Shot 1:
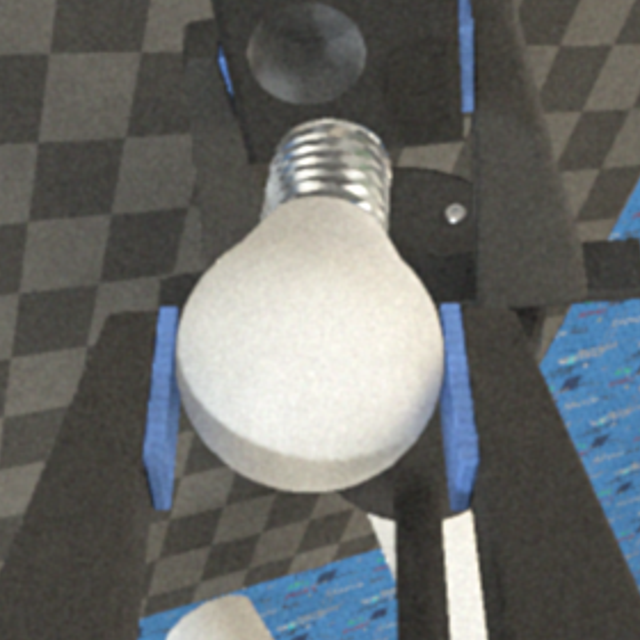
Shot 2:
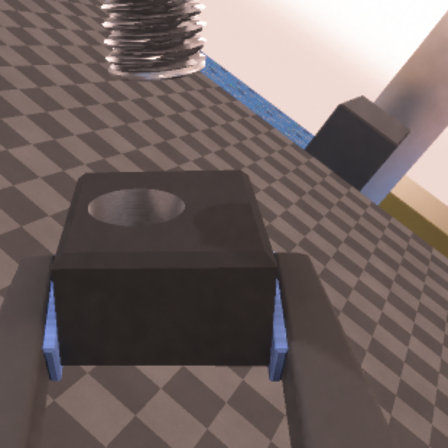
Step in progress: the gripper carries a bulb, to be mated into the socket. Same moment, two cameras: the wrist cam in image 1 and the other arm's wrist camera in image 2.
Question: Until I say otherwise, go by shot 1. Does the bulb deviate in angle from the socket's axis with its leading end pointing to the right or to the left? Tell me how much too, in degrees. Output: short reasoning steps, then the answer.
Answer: Leading end at x=330, y=163
50 mm back along its center line: x=297, y=448
If it were straight, that would be at x=320, y=449
The difference has a component of 22.4 px to the left
At about 8.99 px/mm, that's 22.4 / 8.99 = 2.5 mm
Its back end leans asin(2.5 / 50) = 3° that way, so its leading end points to the right
Answer: right, 3°
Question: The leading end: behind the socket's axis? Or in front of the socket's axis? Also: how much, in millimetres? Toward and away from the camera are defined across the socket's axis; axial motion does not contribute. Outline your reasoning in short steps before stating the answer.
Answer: Shot 1: leading end at x=330, y=163, socket at x=306, y=55
Shot 2: leading end at x=156, y=70, socket at x=136, y=206
Let g be the gap along the axis, d the offset away from shot 1's camera, and s the offset to the right in shot 1
s ≈ 4.4 mm
In shot 1 it looks 14.5 mm out along the axis: 0.55 g + 0.83 d - 0.02 s = 14.5
In shot 2 it looks 22.5 mm out along the axis: 0.92 g - 0.37 d - 0.08 s = 22.5
Solving: g = 25.2 mm, d = 0.9 mm
Answer: behind, 0.9 mm
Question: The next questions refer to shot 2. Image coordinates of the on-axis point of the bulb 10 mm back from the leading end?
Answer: x=153, y=7
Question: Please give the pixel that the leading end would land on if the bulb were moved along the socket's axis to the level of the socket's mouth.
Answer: x=158, y=209
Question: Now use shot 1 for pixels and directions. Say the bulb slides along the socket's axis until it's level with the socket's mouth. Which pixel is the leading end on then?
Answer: x=334, y=61
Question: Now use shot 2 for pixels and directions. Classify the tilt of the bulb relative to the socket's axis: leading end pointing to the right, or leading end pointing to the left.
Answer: right
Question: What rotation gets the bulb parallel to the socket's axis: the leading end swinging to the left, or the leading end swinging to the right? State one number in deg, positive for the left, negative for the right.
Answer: 3
